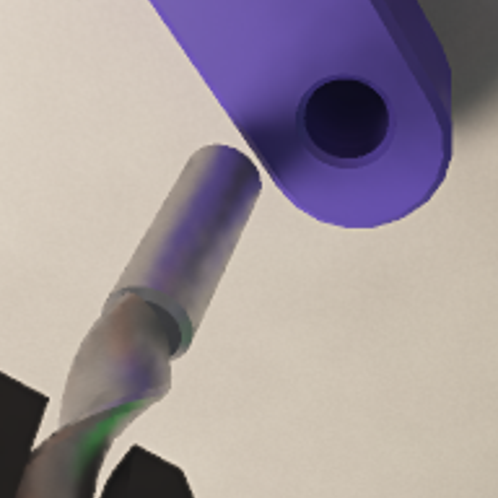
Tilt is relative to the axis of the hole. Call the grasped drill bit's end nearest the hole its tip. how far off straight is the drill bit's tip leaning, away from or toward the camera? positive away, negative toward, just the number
-3°
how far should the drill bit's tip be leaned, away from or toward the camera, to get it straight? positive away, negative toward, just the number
+3°
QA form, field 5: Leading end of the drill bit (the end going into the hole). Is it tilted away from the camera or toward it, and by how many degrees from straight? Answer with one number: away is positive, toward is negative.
-3°
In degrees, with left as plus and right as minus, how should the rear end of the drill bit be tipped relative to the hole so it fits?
-5°
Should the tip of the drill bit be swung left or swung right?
It should be swung left.
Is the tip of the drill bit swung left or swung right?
It's swung right.
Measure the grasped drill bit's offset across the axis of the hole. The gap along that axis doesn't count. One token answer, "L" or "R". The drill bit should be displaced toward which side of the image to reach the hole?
R
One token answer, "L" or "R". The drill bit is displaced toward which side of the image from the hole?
L
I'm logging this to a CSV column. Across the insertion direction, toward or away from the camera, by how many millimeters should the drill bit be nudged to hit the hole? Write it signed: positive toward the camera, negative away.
10.6
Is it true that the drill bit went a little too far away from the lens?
Yes
